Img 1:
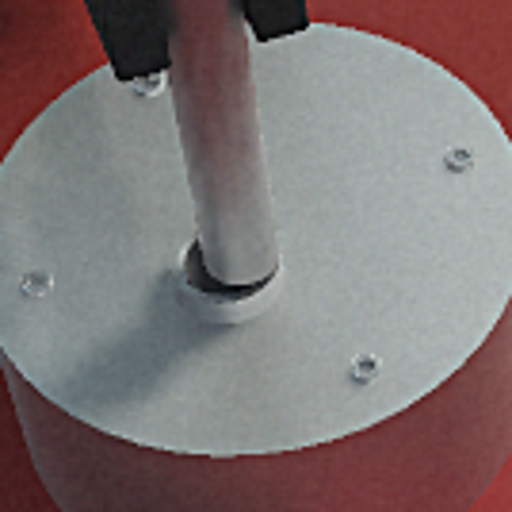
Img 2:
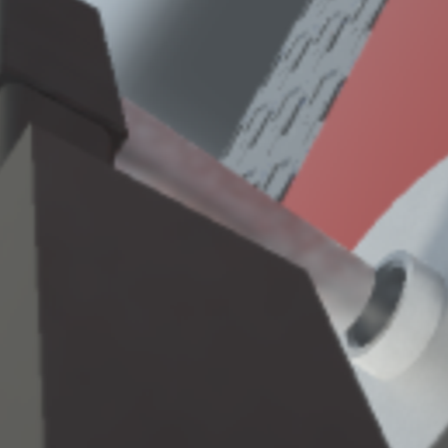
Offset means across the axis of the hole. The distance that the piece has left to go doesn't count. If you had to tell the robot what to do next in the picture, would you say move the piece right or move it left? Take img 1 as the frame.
I'd say move it left.
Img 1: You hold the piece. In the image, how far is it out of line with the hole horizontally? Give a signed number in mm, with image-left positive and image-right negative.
-2 mm
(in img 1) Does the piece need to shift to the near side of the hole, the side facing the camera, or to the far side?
far
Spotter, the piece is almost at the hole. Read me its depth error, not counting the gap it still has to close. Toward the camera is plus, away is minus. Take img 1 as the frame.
+1 mm
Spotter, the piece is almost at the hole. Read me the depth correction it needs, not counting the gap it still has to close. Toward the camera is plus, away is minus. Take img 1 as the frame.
-1 mm
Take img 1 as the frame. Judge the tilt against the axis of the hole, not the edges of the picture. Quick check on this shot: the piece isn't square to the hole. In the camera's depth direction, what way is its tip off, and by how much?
Away from the camera, 2°
